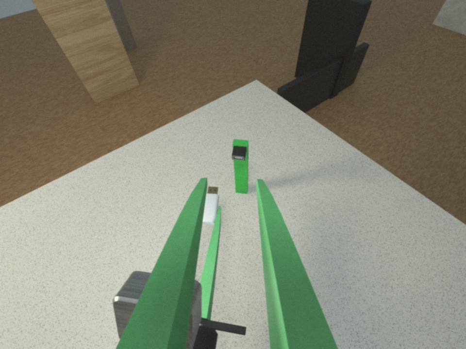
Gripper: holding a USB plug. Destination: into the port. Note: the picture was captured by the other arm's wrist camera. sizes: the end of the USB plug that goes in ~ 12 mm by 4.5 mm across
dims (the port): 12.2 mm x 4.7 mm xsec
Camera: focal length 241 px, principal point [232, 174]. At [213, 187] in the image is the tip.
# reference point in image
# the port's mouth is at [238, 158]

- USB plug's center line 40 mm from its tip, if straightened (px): [206, 216]
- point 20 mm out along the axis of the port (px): [235, 171]

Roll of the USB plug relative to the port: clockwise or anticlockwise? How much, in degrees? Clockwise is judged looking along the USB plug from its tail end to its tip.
Unclear from this view: probably between 16° clockwise and 23° anticlockwise. A closer look or another angle would help.
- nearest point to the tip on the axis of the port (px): [234, 178]

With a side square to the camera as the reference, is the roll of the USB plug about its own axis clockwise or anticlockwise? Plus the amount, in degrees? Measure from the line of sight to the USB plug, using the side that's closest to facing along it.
Hard to tell from this view: somewhere between 16° clockwise and 22° anticlockwise. A closer look or another angle would help.

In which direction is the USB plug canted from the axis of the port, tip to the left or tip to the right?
left

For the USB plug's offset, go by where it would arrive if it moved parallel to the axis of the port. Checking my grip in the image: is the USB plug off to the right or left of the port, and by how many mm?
Left, 22.3 mm

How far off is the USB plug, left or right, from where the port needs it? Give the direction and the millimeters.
22.3 mm left
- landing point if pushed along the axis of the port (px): [218, 167]
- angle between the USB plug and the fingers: 5°

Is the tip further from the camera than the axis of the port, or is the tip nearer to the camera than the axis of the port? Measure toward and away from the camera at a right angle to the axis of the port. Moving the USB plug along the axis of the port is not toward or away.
further

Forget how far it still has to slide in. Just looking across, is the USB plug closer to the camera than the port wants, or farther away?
farther away

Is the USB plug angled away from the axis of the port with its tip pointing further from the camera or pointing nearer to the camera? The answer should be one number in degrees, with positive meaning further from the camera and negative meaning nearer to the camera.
3
